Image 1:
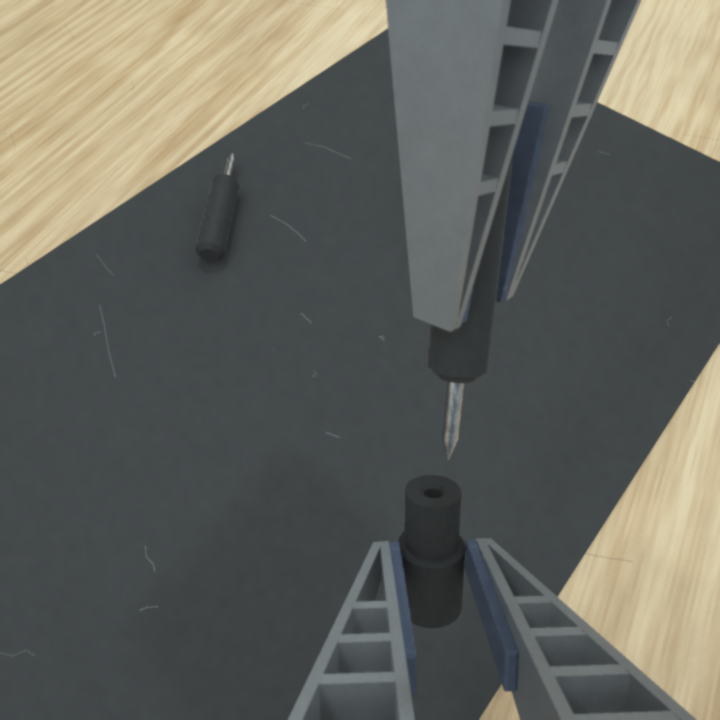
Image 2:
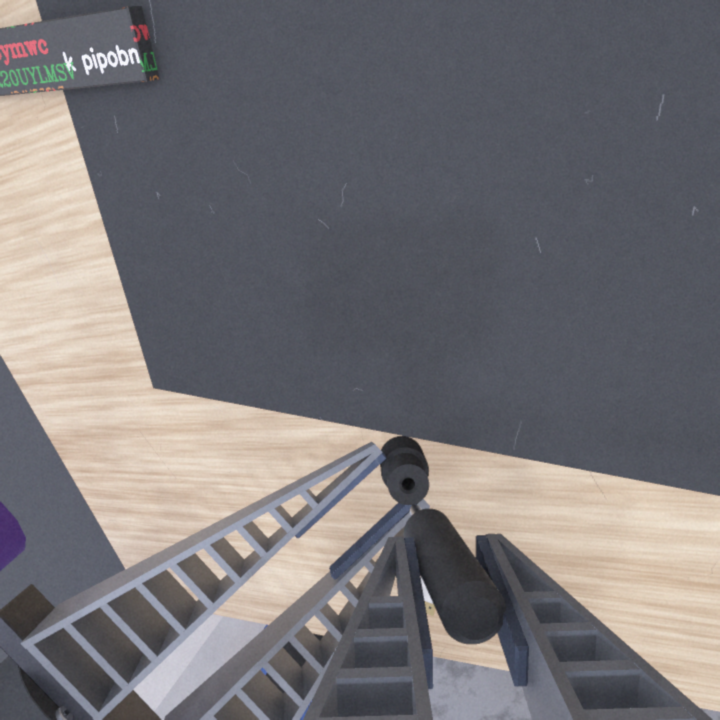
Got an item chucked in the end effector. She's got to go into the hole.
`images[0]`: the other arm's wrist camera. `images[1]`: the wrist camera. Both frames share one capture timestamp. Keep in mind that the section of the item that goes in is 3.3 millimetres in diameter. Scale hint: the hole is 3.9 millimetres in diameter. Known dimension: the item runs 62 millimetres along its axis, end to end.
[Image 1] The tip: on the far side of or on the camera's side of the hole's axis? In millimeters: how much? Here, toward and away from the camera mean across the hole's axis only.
1.2 mm to the camera's side
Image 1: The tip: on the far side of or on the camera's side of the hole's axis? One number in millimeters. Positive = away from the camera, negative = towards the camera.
-1.2
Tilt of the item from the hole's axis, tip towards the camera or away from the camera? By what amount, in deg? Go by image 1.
5° towards
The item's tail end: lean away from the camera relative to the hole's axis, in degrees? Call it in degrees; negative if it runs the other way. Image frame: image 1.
5
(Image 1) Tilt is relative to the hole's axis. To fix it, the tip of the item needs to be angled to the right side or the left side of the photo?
It needs to be angled to the right side.
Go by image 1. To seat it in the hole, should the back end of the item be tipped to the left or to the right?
left
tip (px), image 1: (447, 459)
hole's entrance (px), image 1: (433, 490)
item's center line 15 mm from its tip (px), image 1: (454, 391)
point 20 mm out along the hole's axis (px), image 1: (435, 407)
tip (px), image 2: (412, 505)
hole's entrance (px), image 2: (408, 484)
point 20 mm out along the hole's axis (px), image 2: (414, 507)
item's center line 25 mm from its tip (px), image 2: (432, 539)
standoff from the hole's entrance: 8.7 mm
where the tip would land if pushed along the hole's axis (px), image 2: (410, 495)
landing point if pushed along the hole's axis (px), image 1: (446, 494)
